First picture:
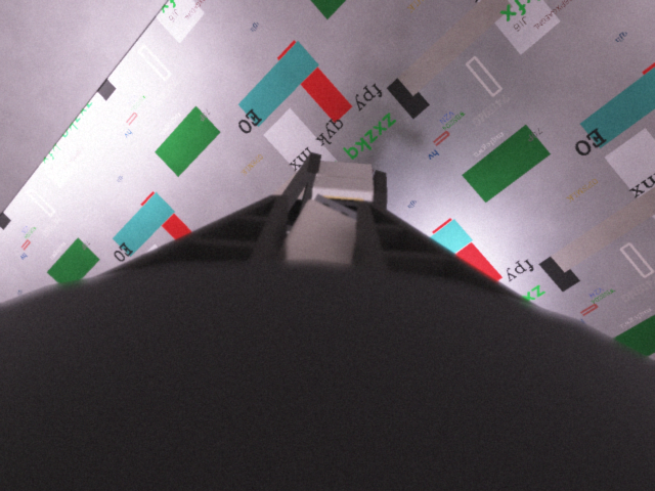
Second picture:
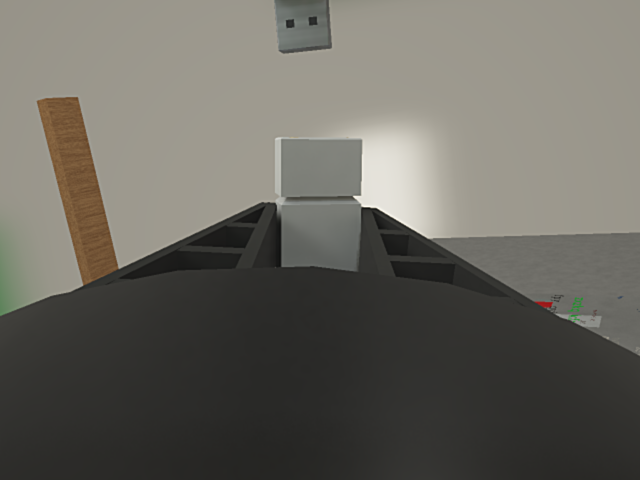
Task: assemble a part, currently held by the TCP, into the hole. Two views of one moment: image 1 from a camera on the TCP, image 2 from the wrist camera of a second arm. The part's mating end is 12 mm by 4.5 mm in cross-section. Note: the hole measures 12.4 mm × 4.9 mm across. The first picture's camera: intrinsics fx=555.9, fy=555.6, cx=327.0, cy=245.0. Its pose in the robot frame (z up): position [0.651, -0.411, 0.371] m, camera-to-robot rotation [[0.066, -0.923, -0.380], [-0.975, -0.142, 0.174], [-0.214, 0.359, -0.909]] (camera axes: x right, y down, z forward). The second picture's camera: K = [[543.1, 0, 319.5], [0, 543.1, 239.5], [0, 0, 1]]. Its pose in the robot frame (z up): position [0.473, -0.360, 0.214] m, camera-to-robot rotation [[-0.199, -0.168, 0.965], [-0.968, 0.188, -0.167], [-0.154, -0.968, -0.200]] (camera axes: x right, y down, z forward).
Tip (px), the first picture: [334, 210]
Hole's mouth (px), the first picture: [341, 206]
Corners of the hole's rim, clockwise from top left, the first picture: [322, 197], [362, 200], [361, 215], [321, 212]
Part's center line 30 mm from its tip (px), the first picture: [317, 252]
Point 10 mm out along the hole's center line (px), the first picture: [340, 217]
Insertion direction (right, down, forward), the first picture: [0.05, -0.38, 0.92]
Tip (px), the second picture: [305, 50]
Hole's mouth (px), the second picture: [317, 137]
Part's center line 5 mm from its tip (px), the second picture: [303, 27]
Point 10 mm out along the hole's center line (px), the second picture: [317, 92]
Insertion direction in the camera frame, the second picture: [-0.01, 0.99, 0.17]
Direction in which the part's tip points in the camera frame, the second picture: [0.08, 0.98, 0.18]
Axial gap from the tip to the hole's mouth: 20.1 mm
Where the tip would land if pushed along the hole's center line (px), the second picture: [305, 138]
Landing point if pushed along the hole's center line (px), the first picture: [337, 188]
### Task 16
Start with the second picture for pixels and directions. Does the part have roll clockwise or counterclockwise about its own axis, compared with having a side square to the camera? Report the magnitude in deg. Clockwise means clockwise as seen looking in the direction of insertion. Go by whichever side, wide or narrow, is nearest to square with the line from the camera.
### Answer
Clockwise, 10.5°
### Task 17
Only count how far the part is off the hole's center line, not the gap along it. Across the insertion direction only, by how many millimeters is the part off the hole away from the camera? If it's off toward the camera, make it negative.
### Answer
+5.0 mm
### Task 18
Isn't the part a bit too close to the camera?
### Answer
No
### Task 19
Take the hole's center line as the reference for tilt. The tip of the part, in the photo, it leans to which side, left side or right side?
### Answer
right
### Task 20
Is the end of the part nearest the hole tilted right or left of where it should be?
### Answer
right
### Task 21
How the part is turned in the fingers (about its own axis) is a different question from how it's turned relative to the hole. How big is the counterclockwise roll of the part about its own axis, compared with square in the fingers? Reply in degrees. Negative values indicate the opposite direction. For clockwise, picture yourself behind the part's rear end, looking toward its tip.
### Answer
-21.3
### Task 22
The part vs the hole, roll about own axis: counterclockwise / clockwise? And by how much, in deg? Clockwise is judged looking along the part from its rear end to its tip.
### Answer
Clockwise, 21.3°
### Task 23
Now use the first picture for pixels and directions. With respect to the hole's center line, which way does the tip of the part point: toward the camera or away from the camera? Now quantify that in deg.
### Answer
0.0°
